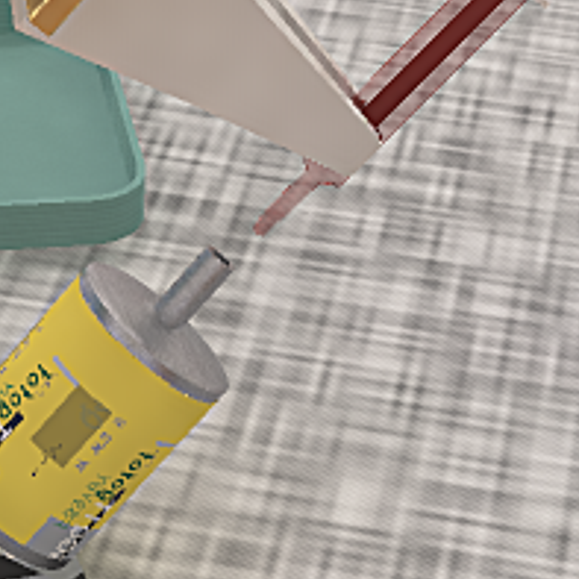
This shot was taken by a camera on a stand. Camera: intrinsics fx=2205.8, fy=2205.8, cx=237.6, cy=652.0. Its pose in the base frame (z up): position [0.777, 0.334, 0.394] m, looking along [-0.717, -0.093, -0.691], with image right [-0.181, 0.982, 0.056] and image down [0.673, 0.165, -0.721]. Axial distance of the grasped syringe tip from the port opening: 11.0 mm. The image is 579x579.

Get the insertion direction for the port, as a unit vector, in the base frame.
[0.33, -0.57, -0.76]
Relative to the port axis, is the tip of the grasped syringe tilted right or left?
Left
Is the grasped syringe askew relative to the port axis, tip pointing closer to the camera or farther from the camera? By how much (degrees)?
5 deg farther
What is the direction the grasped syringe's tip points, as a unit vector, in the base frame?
[0.24, -0.60, -0.76]
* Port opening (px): (220, 257)
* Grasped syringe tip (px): (257, 231)
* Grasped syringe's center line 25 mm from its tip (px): (330, 158)
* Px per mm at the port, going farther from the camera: 0.9
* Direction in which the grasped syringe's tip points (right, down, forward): [-0.68, 0.61, 0.41]
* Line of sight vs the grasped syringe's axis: 74 deg
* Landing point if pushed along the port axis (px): (227, 264)
